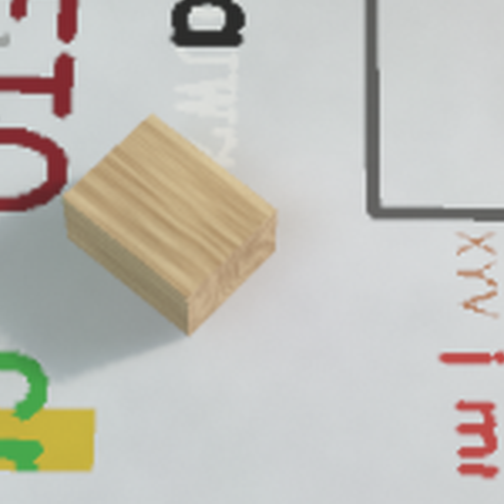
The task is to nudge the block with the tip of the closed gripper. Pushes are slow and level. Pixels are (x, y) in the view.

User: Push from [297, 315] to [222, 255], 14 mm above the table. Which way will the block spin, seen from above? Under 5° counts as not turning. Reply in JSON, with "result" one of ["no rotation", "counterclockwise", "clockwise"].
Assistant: {"result": "no rotation"}
